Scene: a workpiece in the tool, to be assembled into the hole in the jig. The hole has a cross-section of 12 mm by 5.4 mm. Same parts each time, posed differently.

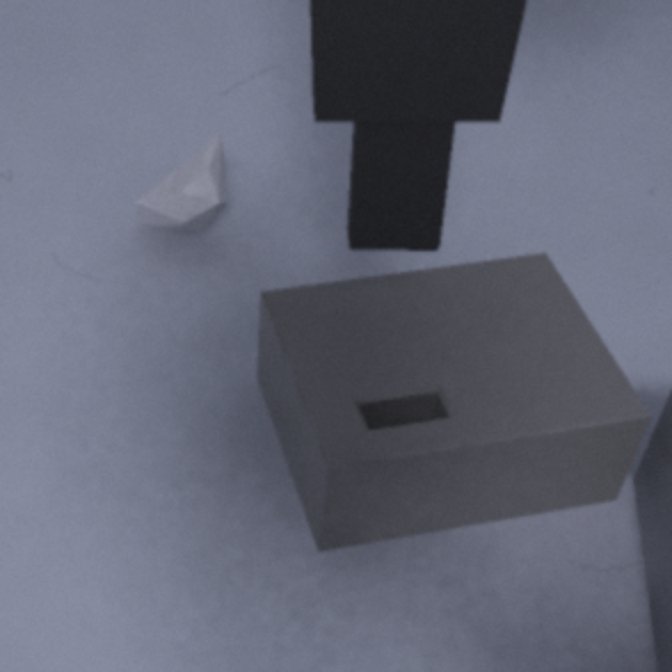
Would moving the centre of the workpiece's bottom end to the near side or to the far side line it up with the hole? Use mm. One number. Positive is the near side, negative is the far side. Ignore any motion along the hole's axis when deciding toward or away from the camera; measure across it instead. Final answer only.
+3.8

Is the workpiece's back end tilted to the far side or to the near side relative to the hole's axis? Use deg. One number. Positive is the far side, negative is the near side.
+8.4

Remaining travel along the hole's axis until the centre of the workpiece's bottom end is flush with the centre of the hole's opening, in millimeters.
24.7 mm

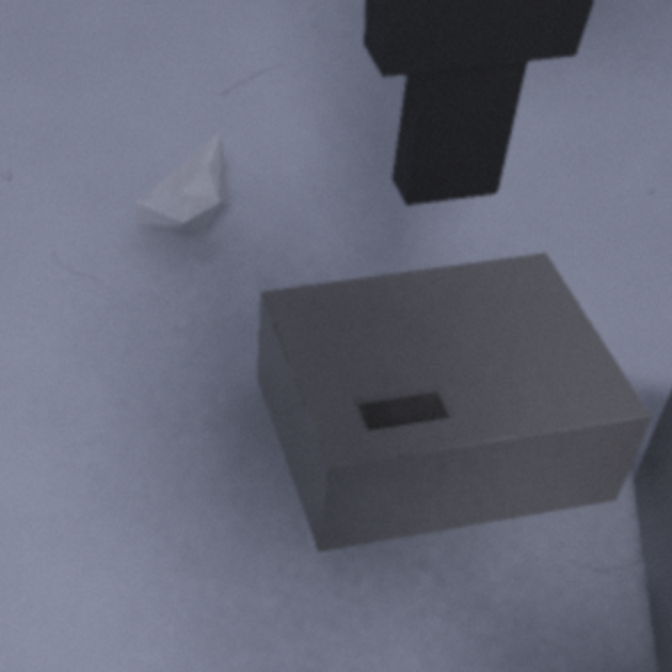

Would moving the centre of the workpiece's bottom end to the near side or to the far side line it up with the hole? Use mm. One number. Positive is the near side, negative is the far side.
0.0

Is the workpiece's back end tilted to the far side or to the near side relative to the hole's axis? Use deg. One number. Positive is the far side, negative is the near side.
0.0

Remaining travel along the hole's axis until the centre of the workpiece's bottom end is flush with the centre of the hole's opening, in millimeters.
35.7 mm
